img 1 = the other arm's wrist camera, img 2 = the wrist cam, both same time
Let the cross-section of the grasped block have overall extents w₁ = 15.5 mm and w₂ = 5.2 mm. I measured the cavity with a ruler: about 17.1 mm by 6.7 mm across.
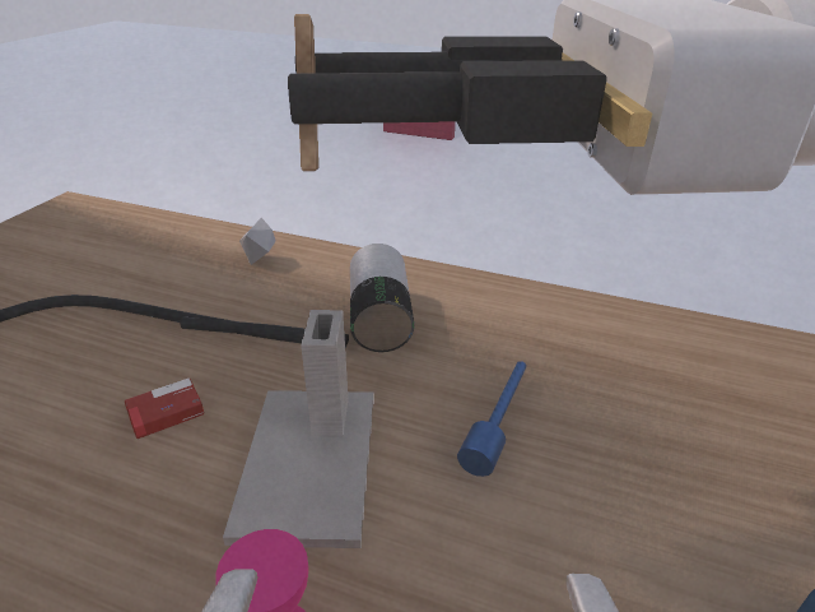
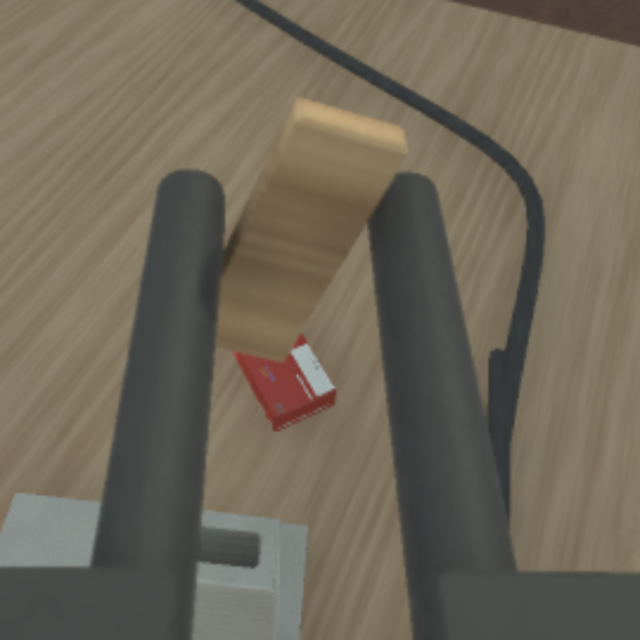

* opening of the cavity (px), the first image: (322, 326)
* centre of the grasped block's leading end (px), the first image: (310, 170)
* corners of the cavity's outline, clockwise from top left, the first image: (317, 314), (333, 314), (328, 339), (311, 339)
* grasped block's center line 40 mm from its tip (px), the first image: (305, 45)
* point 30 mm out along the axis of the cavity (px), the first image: (317, 261)
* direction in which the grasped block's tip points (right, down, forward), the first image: [0.00, 0.97, 0.26]
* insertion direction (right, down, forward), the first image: [-0.01, 0.83, 0.56]
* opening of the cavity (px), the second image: (217, 545)
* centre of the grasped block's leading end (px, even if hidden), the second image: (236, 340)
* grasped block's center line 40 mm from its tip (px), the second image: (330, 166)
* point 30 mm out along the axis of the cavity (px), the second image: (213, 460)
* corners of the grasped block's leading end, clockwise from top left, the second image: (194, 320), (279, 339), (279, 361), (192, 342)
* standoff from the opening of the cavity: 64 mm
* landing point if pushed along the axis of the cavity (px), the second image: (241, 546)
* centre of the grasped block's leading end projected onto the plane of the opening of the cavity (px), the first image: (323, 319)
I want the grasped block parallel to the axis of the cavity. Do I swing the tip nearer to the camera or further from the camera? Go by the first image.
further
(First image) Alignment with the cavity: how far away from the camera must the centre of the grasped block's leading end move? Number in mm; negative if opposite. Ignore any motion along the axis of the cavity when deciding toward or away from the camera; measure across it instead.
-5
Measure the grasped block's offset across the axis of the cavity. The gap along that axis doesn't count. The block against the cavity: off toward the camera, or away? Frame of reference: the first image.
away
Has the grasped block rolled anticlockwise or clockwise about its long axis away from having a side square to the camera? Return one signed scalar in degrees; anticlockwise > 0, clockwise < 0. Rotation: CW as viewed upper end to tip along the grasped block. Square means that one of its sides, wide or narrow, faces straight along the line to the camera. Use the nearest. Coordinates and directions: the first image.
-4
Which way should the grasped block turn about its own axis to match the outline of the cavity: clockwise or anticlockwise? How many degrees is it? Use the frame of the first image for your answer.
clockwise, 6 deg
